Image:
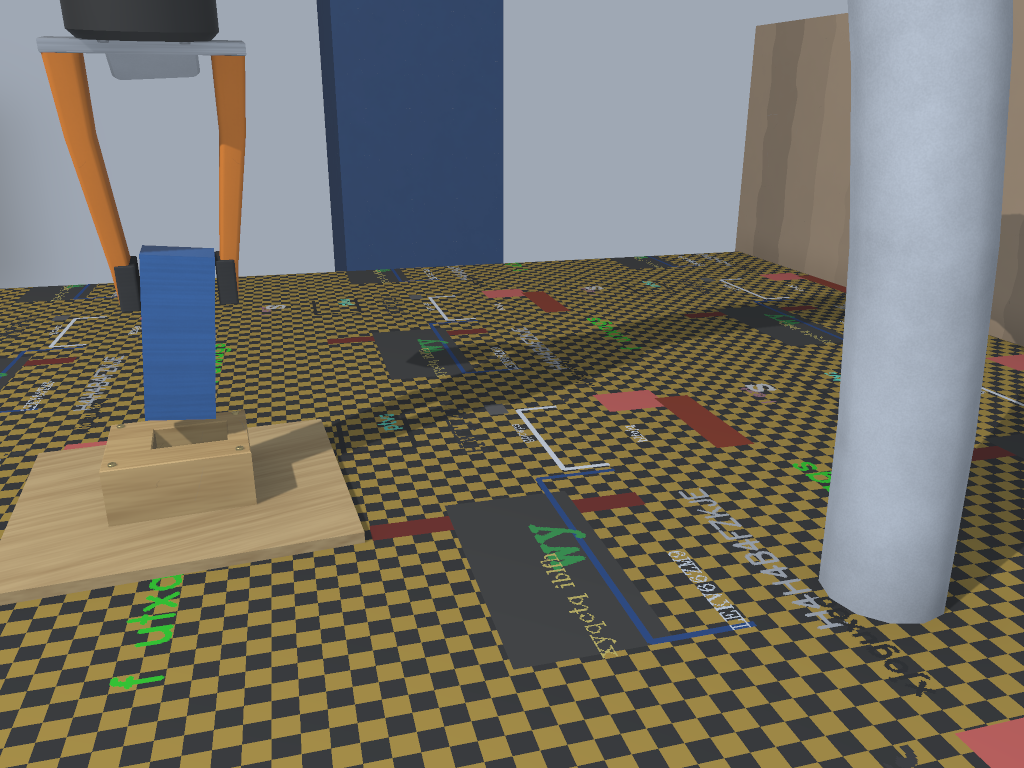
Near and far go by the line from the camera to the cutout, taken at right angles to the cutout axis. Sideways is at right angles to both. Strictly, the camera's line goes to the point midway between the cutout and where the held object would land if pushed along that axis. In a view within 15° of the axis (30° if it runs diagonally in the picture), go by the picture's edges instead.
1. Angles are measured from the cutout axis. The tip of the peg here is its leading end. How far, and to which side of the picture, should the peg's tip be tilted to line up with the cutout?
6° to the right
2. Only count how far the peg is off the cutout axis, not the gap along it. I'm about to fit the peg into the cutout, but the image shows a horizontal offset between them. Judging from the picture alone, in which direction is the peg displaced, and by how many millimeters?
Left, 3.1 mm.
